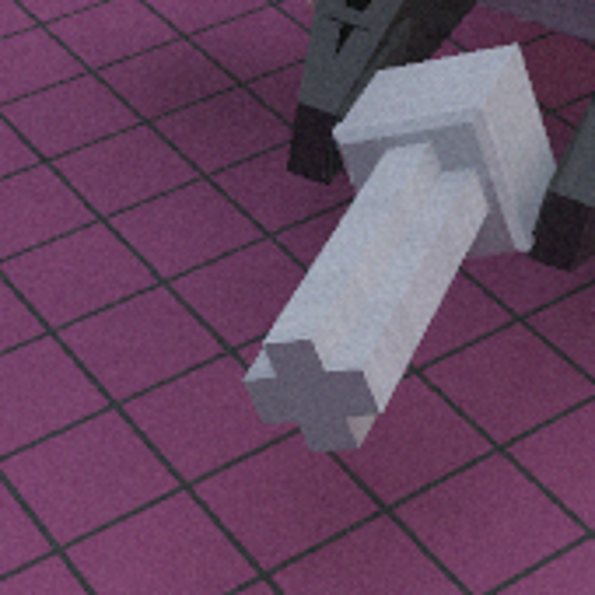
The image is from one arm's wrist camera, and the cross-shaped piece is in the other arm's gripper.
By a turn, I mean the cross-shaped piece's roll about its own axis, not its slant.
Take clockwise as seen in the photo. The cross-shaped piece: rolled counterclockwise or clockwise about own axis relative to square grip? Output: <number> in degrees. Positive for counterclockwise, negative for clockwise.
31
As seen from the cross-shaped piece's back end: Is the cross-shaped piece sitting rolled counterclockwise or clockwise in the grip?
Clockwise
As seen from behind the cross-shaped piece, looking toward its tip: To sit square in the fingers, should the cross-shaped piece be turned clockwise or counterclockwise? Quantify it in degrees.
31° counterclockwise
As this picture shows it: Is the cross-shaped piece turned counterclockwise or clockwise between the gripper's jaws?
Counterclockwise
